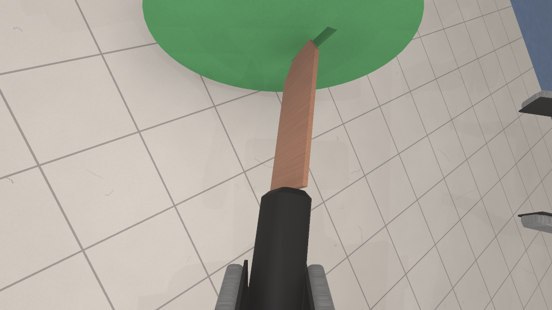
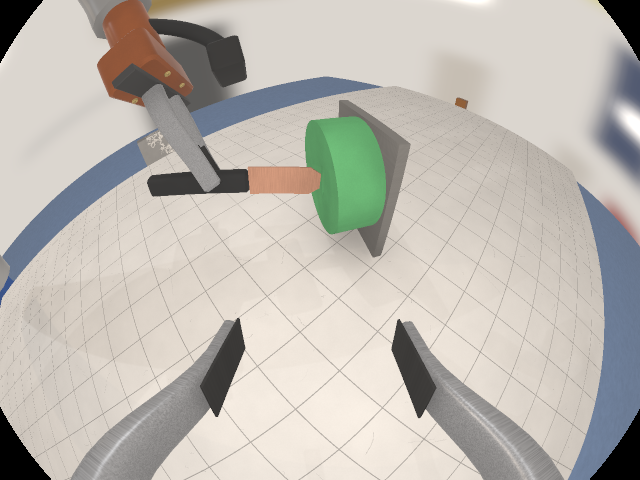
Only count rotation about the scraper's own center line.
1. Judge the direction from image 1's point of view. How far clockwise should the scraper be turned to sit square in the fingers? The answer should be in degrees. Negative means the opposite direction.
-24
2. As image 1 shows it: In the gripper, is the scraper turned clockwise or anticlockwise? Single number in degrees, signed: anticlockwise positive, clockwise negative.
-24
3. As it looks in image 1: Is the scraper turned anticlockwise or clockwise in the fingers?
Clockwise
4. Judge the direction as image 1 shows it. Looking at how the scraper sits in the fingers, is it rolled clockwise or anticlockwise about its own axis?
Clockwise
